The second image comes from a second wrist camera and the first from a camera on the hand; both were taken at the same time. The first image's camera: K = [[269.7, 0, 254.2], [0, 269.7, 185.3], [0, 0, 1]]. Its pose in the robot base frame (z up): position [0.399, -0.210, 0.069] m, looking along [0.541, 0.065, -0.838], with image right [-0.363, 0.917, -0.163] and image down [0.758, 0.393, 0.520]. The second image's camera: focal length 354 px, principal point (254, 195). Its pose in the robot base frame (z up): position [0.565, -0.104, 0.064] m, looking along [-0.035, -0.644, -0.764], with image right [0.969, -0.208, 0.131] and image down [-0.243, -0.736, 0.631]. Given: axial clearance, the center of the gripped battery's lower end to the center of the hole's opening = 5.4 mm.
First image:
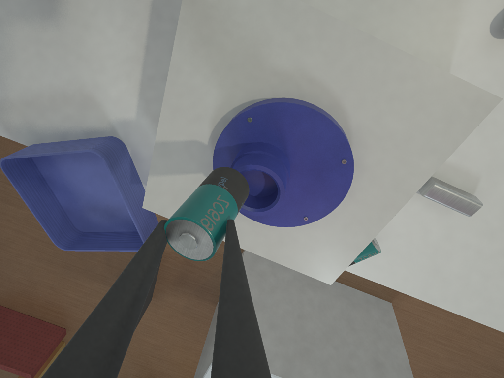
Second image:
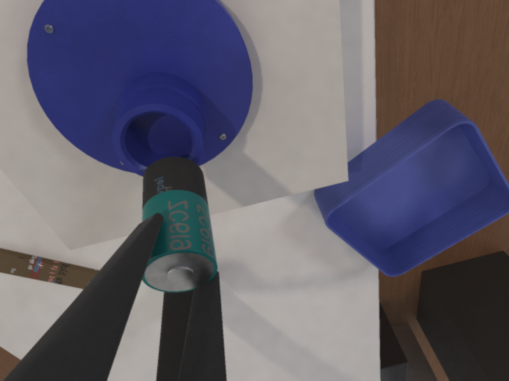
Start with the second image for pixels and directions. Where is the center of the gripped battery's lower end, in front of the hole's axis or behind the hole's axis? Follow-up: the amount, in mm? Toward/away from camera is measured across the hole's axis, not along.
18 mm behind
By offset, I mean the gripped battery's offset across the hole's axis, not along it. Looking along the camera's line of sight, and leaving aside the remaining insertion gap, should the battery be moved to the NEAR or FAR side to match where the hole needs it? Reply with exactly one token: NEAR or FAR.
NEAR
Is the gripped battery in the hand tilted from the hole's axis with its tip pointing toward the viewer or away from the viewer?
toward
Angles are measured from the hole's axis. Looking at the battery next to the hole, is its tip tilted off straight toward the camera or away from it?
Its tip is tilted off toward the camera.
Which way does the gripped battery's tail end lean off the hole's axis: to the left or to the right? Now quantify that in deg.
5° right
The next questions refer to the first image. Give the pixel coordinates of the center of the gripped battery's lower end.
(228, 186)
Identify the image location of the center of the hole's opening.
(254, 191)
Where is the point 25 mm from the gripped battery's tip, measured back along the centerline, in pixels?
(215, 204)
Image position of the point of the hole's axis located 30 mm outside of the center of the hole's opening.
(247, 215)
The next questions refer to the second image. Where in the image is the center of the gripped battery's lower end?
(174, 179)
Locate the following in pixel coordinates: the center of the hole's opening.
(159, 144)
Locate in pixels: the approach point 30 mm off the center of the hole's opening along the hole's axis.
(154, 178)
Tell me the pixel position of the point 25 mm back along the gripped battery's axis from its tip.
(176, 212)
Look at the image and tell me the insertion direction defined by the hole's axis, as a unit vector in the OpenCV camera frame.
[-0.13, -0.63, 0.76]
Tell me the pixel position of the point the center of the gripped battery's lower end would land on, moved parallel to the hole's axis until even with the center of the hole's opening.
(174, 173)
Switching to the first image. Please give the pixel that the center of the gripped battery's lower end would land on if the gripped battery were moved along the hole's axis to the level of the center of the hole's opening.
(230, 182)
